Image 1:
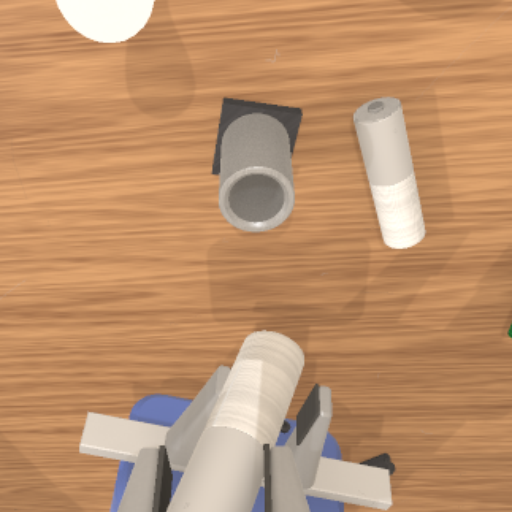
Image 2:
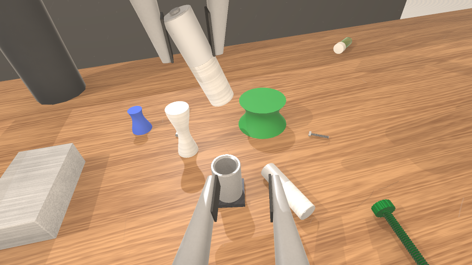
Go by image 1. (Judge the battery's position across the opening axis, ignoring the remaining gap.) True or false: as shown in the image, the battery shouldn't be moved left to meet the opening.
False
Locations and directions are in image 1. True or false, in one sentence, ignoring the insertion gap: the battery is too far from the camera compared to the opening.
True, it is too far from the camera.
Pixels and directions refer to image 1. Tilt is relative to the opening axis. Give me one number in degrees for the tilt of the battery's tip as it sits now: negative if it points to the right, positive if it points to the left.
-19°
